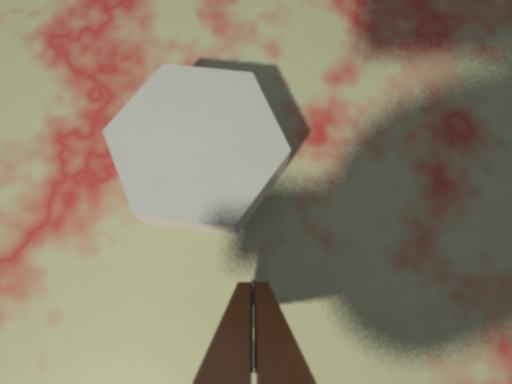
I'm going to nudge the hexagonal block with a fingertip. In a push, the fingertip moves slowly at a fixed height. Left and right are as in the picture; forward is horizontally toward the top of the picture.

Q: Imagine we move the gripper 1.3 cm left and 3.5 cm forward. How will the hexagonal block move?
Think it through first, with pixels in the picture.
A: The push goes from (253, 299) to (217, 196).
In the picture, it goes mostly up.
The center of mass is at (200, 151).
The push's line passes through the center of mass.
Pushing up, through the center of mass, slides it with almost no turn.
Answer: It slides along with almost no turn.
